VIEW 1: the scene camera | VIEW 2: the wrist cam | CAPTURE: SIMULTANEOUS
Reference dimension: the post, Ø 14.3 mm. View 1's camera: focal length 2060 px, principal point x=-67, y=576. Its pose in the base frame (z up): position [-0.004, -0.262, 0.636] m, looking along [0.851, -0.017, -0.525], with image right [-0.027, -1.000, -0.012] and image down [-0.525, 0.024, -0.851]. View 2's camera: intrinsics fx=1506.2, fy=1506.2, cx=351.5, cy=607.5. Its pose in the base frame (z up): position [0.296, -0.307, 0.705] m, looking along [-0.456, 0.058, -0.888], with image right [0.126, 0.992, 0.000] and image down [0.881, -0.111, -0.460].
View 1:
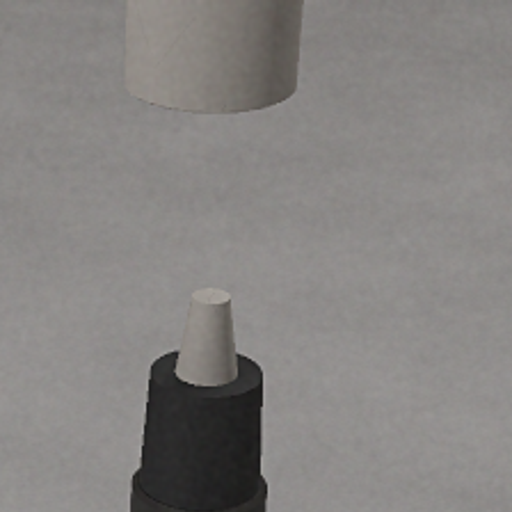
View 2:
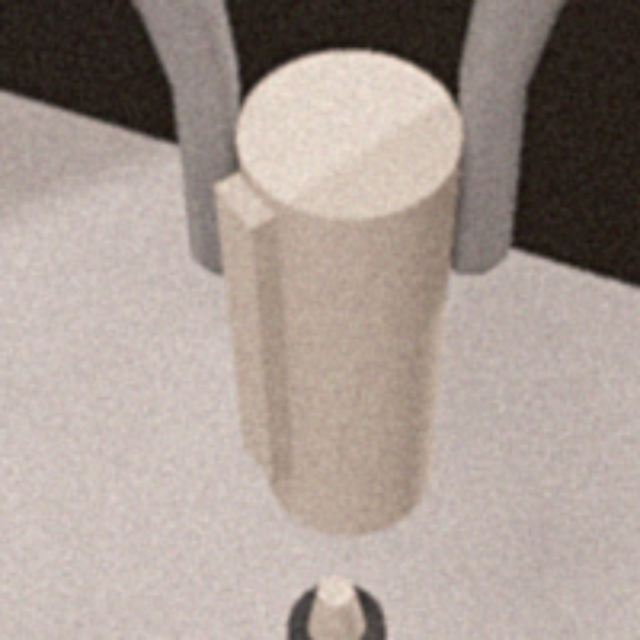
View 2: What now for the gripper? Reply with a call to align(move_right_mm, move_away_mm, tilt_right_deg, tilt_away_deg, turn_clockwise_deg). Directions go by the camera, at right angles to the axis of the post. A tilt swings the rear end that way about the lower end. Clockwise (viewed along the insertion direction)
align(-1.7, -2.1, 0, 0, 0)
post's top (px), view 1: x=211, y=296
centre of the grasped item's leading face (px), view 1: x=209, y=86
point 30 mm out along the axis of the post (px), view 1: x=228, y=32
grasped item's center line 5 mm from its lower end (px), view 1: x=212, y=39
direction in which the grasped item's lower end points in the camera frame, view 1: [0.01, 0.85, 0.52]
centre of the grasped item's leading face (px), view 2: x=348, y=466
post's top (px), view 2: x=335, y=590
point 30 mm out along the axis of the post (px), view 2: x=333, y=457
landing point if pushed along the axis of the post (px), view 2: x=349, y=575
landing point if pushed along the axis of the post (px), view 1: x=196, y=303

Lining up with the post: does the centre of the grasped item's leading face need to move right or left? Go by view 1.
right
